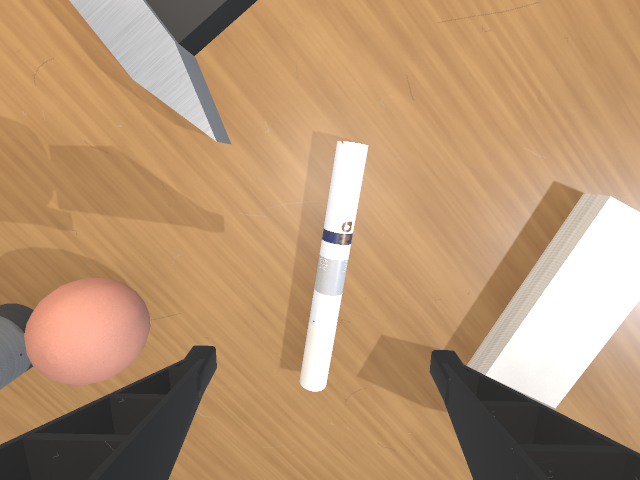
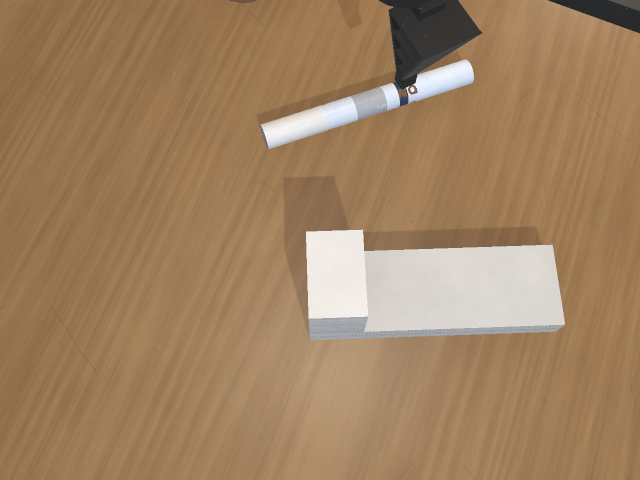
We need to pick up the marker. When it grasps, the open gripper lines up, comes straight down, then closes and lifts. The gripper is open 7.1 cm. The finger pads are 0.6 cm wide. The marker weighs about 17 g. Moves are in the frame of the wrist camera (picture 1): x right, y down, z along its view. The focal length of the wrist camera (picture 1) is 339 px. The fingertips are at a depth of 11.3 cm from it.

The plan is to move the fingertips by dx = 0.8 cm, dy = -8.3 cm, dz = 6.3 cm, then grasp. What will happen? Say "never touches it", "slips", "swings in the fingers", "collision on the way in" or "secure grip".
secure grip

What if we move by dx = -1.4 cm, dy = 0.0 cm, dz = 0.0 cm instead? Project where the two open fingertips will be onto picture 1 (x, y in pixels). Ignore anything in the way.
(174, 357) and (387, 361)

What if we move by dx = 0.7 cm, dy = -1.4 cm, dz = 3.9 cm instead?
(258, 296) and (417, 299)

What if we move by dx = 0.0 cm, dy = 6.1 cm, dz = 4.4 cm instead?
(245, 456) and (399, 459)

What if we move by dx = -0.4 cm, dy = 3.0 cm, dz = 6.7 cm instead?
(246, 369) and (380, 372)

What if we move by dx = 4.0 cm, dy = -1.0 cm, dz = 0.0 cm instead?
(337, 326) and (552, 329)

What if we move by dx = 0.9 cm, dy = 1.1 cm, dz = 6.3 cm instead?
(270, 337) and (407, 339)

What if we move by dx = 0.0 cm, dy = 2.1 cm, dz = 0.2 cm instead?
(218, 415) and (427, 420)
